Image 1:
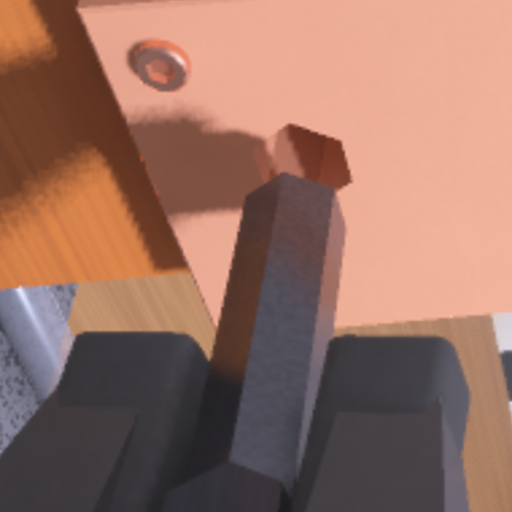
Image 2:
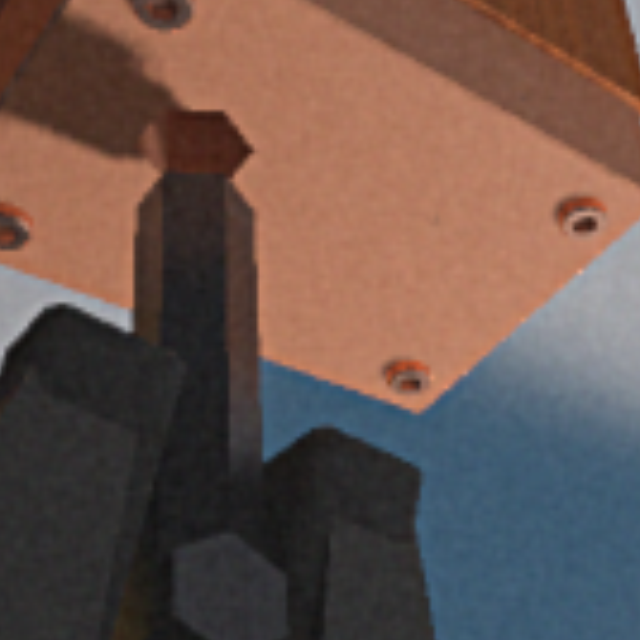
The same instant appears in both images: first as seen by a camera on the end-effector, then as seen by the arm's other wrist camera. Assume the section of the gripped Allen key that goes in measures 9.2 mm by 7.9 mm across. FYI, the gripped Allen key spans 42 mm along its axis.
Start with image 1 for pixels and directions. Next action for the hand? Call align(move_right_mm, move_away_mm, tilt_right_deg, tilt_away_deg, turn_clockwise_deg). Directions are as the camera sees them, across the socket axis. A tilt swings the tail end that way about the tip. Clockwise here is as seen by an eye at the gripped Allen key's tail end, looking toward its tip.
align(-0.1, 0.0, 0, 0, 0)
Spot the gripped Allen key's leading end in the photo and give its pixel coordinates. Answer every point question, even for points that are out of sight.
(297,208)
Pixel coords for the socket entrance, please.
(303,165)
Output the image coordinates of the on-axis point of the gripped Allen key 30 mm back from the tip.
(253,465)
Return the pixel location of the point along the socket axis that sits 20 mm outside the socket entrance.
(277,313)
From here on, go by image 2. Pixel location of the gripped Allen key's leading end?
(196,203)
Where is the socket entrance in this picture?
(195,147)
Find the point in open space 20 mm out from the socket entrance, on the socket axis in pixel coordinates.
(195,336)
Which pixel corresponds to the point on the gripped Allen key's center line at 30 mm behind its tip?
(196,522)
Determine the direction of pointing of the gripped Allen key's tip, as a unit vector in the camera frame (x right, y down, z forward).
[-0.17, -0.83, 0.54]
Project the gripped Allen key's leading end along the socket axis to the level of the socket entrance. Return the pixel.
(196,149)
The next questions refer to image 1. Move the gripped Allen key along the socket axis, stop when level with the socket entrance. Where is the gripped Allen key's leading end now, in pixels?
(304,165)
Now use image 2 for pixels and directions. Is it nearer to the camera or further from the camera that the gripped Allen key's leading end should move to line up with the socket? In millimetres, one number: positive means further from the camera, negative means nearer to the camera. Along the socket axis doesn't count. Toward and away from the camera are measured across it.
-0.1
